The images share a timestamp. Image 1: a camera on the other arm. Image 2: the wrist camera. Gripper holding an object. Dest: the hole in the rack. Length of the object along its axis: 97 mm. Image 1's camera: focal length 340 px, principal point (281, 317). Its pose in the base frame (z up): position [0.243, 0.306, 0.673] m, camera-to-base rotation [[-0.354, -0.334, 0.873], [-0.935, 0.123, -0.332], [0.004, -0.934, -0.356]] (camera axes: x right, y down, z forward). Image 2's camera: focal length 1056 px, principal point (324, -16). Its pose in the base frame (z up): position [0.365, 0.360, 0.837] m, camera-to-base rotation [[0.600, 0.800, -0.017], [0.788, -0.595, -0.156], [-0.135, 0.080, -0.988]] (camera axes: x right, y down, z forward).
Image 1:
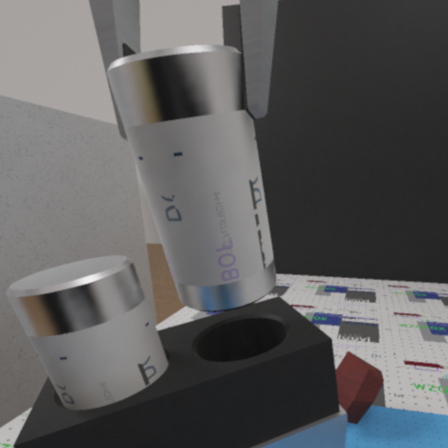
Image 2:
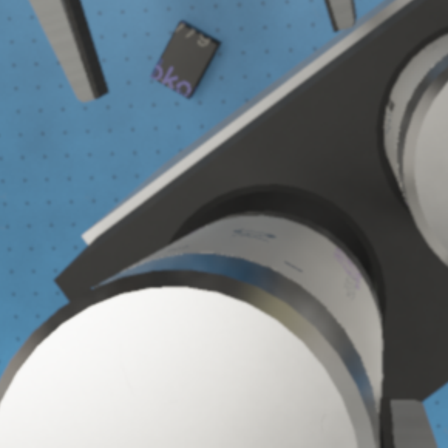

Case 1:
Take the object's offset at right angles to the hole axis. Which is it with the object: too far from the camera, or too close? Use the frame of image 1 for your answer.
Too close to the camera, 1 mm.
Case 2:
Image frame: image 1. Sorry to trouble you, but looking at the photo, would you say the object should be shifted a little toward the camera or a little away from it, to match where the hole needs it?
away
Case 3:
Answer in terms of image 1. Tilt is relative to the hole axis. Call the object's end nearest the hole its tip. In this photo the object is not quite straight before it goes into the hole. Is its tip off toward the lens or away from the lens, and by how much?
Away from the lens, 7°
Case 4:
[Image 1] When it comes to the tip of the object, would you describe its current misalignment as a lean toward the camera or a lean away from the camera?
Away
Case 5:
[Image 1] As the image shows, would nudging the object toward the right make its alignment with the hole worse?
No
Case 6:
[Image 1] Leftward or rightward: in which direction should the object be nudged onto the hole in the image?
Rightward
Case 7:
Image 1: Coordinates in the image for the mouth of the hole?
(241, 334)
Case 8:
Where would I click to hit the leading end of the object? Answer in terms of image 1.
(229, 288)
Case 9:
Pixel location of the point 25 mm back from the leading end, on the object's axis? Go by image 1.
(218, 243)
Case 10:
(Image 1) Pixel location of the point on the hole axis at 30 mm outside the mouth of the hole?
(229, 284)
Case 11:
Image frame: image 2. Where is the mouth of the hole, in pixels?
(269, 300)
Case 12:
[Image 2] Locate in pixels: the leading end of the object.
(263, 331)
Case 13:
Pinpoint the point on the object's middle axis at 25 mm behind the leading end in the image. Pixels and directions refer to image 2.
(248, 357)
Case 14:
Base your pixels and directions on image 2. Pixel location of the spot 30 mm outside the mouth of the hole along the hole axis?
(262, 340)
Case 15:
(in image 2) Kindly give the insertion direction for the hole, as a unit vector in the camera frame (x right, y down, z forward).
[0.00, 0.02, 1.00]
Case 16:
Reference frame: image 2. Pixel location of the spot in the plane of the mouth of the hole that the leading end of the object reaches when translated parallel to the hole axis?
(270, 295)
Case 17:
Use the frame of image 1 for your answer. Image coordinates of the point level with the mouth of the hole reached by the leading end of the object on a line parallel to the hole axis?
(240, 335)
